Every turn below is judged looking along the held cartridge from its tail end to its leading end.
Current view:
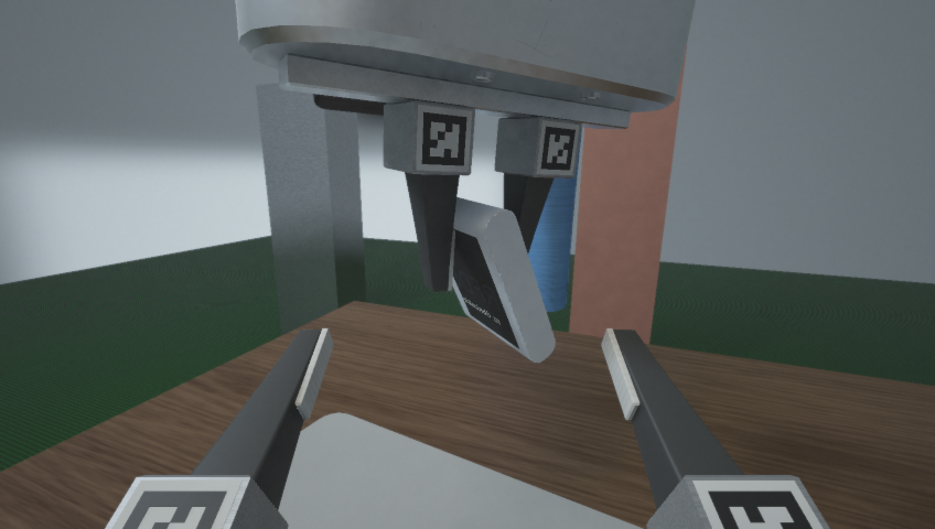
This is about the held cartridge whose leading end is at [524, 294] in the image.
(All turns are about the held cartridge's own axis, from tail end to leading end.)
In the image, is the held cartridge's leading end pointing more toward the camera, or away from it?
Toward
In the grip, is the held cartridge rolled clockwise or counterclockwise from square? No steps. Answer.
Clockwise
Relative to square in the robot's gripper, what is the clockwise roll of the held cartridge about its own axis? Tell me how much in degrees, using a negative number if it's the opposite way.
28
